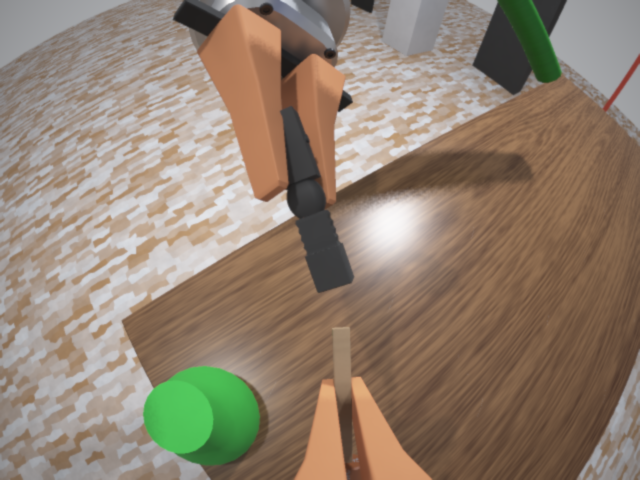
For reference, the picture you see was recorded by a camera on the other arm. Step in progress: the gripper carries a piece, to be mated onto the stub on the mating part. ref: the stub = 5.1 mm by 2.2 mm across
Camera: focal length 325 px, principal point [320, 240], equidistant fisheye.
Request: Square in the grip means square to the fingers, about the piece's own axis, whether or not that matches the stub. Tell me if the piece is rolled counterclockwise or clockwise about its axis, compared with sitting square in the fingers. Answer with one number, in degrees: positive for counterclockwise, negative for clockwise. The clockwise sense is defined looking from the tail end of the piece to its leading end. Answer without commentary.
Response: 27

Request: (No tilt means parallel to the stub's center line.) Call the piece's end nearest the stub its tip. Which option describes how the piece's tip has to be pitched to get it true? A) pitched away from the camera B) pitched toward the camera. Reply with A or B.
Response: B

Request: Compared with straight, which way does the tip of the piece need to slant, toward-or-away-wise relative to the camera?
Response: Toward the camera

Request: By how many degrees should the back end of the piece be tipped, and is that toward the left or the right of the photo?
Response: 17°, toward the right.

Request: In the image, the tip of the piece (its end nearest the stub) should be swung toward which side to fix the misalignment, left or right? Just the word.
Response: left

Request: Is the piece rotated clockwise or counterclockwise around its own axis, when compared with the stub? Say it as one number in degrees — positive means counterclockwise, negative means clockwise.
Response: -15

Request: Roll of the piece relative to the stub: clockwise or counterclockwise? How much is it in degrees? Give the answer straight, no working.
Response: 15° clockwise

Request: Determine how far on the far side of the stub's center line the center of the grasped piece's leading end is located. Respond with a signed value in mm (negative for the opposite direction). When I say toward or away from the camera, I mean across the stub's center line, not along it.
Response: -1.0
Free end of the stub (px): [340, 328]
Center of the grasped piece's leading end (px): [336, 285]
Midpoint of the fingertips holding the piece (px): [297, 202]
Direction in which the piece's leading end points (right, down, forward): [0.33, 0.94, 0.02]
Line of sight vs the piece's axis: 80°
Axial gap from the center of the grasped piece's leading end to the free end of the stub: 12.7 mm
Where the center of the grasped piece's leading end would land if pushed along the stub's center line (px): [338, 328]
